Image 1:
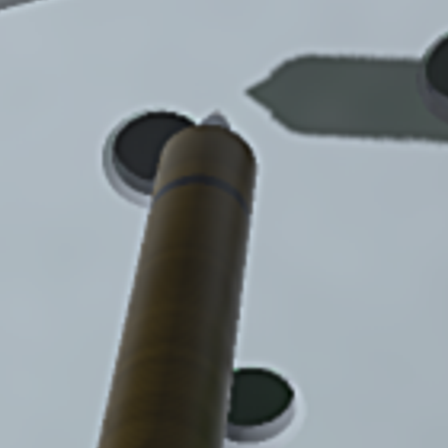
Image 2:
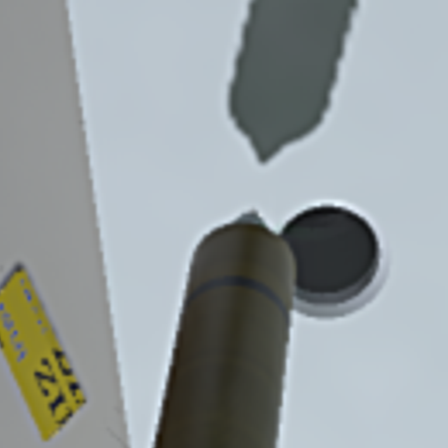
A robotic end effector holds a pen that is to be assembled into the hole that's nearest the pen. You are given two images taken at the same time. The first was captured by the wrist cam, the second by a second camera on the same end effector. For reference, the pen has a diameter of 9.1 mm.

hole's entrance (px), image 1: [161, 159]
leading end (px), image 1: [217, 114]
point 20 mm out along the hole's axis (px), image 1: [159, 268]
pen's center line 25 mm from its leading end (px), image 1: [197, 234]
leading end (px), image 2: [252, 212]
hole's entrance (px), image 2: [327, 259]
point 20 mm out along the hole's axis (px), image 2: [341, 345]
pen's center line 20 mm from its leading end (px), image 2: [236, 311]
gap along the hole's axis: 5.5 mm
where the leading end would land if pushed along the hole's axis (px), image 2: [250, 191]
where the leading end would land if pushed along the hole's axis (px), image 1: [216, 87]
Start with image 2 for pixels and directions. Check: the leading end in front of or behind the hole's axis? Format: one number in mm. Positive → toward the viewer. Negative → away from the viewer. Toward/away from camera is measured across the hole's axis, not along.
7.8
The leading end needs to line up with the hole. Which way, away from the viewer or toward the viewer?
away
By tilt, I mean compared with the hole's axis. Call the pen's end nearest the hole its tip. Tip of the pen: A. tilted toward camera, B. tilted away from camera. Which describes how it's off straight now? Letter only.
A
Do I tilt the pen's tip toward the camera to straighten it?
No.
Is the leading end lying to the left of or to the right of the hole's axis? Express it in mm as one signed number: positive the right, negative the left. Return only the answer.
-6.3
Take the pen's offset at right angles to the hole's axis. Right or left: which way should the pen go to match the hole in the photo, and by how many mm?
Right, 6.3 mm
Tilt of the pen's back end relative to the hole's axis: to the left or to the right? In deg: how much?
6° left
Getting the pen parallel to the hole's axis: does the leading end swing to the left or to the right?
left
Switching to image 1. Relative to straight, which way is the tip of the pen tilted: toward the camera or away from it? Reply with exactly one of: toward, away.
away
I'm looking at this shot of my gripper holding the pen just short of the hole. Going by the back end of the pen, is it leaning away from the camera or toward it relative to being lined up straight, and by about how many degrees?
Toward the camera, 5°
